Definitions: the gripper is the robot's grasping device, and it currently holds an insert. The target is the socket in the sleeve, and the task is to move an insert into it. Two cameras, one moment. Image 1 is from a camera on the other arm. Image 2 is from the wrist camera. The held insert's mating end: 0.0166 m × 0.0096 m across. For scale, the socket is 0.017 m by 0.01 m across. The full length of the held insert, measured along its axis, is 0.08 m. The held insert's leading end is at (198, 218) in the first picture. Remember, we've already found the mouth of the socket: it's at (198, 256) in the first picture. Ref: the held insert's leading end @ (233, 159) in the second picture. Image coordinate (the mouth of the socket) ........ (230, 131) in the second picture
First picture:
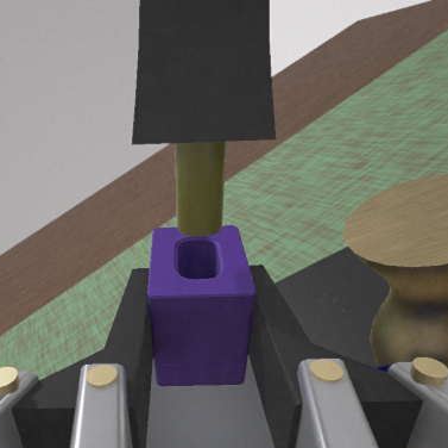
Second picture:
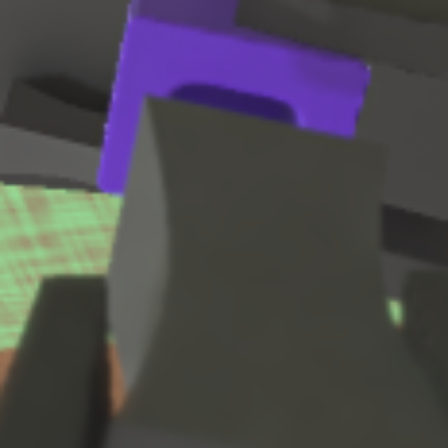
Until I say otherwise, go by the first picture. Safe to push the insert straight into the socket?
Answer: Yes. It's lined up and straight, so push it straight in.
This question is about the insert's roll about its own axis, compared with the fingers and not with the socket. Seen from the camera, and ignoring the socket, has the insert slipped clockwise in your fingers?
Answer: Yes
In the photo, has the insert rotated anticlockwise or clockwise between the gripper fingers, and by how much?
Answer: It has rotated 13.4° clockwise between the fingers.
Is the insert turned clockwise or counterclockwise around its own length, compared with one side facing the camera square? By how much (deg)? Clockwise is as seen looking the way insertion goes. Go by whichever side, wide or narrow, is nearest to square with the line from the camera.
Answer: Counterclockwise, 3.4°
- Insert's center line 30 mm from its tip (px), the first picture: (199, 64)
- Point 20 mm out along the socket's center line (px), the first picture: (198, 175)
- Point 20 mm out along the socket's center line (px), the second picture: (236, 191)
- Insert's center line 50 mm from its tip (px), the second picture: (252, 373)
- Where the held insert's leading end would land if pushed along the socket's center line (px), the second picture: (230, 131)
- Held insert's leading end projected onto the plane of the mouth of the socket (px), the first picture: (198, 256)
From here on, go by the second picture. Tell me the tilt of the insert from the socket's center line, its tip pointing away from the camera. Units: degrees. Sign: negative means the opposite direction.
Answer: 0.0
